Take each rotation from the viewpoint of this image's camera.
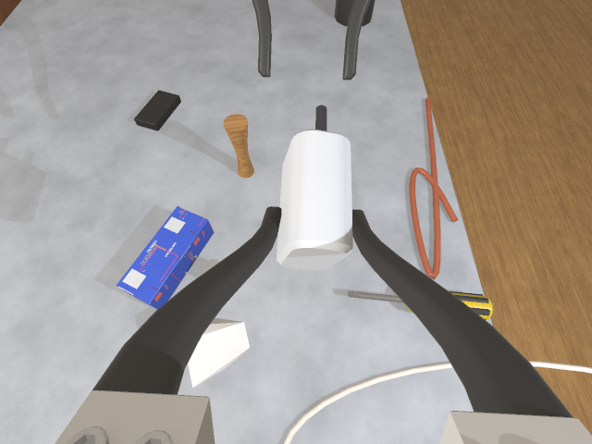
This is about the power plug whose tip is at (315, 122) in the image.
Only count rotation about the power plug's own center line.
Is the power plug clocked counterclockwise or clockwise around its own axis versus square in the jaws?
Clockwise
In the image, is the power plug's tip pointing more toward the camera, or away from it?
Away
